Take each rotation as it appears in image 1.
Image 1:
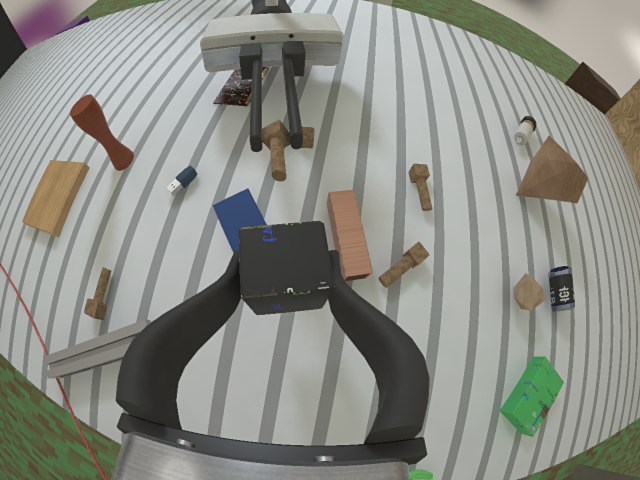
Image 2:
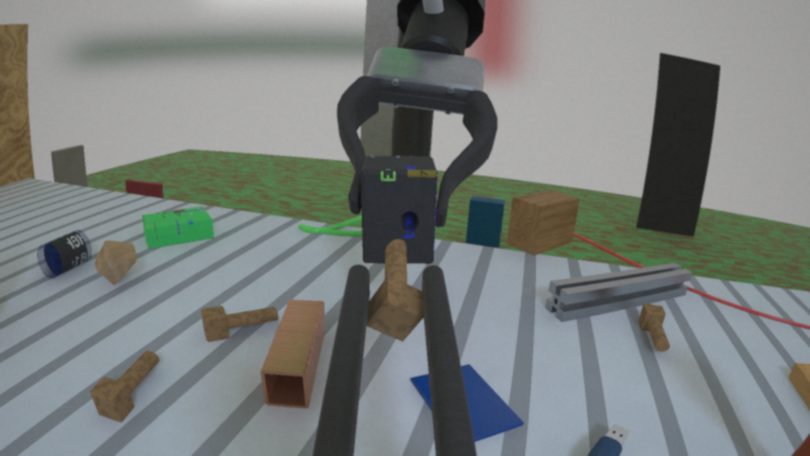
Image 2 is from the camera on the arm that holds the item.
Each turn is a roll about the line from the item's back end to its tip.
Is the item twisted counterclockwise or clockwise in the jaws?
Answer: counterclockwise
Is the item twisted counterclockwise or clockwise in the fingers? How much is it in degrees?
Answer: counterclockwise, 31°
